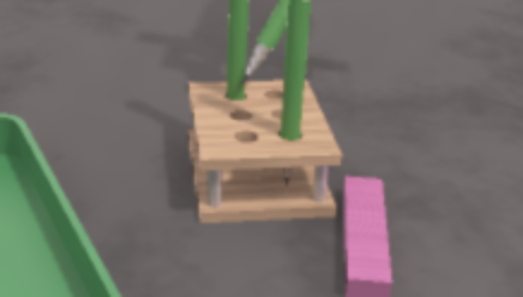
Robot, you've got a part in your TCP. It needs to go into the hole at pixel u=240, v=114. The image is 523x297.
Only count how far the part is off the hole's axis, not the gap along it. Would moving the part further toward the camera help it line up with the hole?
Yes
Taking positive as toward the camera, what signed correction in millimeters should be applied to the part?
+6.9 mm
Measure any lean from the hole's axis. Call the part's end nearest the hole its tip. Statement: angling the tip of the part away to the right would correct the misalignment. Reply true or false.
true
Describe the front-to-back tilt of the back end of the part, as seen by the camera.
Leaning away from the camera
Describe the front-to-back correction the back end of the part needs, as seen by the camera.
Leaning toward the camera
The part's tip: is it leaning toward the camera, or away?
toward
